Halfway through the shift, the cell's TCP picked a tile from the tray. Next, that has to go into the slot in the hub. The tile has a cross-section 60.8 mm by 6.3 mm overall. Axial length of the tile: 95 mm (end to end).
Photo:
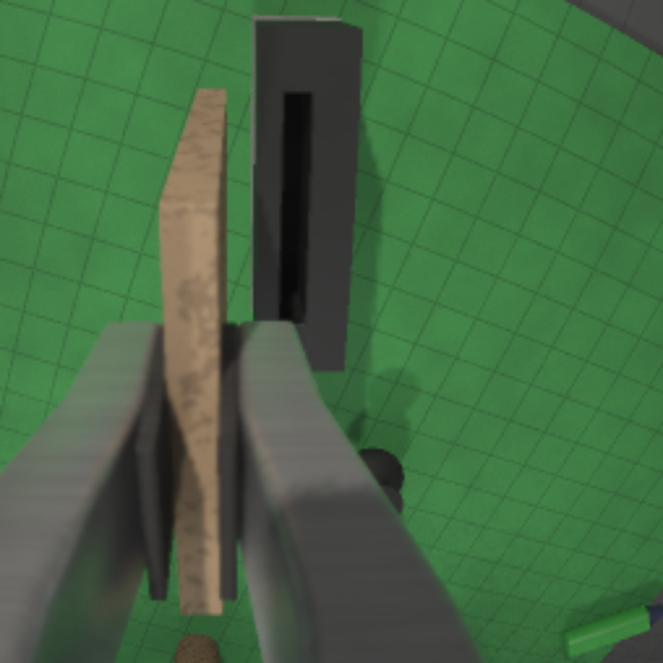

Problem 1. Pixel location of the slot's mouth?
(295, 214)

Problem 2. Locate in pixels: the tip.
(213, 216)

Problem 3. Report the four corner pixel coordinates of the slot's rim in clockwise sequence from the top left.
(284, 93), (312, 93), (304, 324), (279, 324)

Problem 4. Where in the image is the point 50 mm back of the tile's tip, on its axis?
(206, 299)

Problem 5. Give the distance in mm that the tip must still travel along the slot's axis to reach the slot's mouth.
11.4 mm

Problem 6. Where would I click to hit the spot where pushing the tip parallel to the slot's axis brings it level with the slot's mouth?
(214, 203)

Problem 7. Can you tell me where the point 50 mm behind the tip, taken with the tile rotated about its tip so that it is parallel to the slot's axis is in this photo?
(205, 299)

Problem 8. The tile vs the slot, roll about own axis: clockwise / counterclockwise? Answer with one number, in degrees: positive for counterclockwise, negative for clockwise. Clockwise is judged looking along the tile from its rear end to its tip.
0.0

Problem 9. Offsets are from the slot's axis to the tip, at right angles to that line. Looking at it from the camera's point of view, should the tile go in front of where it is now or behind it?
behind

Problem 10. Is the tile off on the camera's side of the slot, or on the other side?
the camera's side
